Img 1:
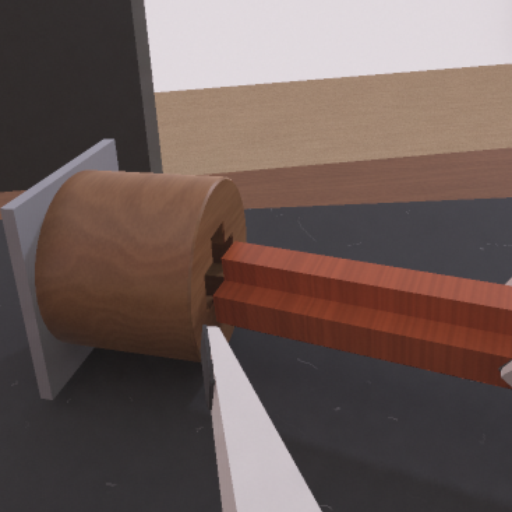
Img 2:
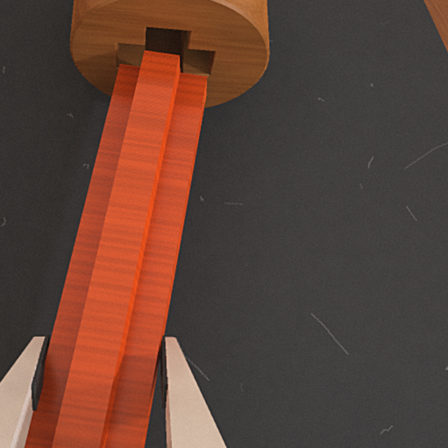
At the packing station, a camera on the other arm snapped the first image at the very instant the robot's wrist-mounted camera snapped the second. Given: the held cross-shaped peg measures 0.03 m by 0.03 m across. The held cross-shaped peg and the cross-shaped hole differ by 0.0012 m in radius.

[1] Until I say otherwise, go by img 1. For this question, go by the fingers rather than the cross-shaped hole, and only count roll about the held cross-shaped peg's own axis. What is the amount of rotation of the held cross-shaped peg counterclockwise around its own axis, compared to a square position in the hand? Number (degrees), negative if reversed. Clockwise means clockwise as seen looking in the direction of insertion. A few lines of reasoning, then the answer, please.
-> Across its tip, its midline runs from (228, 249) to (237, 315)
Square in the fingers, that would run from (230, 247) to (235, 318)
So it's rolled about 6° counterclockwise
Answer: 6

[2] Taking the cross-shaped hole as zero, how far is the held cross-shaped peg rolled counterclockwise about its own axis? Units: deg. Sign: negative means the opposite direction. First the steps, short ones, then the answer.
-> Across its tip, its midline runs from (228, 249) to (237, 315)
Matched to the cross-shaped hole, that would run from (230, 247) to (235, 318)
So it's rolled about 6° counterclockwise
Answer: 6

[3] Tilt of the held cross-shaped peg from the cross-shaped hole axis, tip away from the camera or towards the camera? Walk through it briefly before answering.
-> If it were straight, the held cross-shaped peg would be seen about 74° from end-on
It's seen about 66° from end-on
Its tail end leans 74 - 66 = 8° towards the camera, so its tip points away from the camera
Answer: away

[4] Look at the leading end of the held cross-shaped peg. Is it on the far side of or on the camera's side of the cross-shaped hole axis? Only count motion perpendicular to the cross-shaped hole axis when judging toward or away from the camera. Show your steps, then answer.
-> Img 1: tip at (232, 283), cross-shaped hole at (220, 270)
Img 2: tip at (164, 79), cross-shaped hole at (165, 60)
Let g be the gap along the axis, d the offset away from img 1's camera, and s the offset downward in img 1
s ≈ 4.4 mm
In img 1 it looks 5.0 mm out along the axis: 0.96 g + 0.29 d = 5.0
In img 2 it looks -0.1 mm across the axis (right is positive): 0.83 d - 0.56 s = -0.1
Solving: g = 4.3 mm, d = 2.8 mm
Answer: far side

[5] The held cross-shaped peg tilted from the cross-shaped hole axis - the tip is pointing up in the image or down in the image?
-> up

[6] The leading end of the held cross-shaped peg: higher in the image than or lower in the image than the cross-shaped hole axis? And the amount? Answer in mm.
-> lower, 4.4 mm

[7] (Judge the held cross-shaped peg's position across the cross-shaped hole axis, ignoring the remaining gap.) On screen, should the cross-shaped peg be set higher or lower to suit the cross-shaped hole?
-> higher
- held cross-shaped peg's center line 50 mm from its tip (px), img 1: (368, 310)
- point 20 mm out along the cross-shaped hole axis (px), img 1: (273, 275)
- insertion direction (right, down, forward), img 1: [-0.95, -0.05, 0.29]
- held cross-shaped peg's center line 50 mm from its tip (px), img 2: (136, 212)
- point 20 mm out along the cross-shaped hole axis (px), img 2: (163, 111)
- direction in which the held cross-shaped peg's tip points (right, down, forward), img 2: [0.14, -0.92, 0.36]
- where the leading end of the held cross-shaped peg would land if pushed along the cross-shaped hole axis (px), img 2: (164, 69)
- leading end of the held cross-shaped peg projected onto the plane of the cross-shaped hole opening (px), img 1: (221, 282)

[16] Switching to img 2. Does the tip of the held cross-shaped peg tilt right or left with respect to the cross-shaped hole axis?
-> right

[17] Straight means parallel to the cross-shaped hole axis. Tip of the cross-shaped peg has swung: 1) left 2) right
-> 2

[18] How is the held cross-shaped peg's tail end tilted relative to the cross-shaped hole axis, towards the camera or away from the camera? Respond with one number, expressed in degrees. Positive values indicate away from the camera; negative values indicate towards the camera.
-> -1
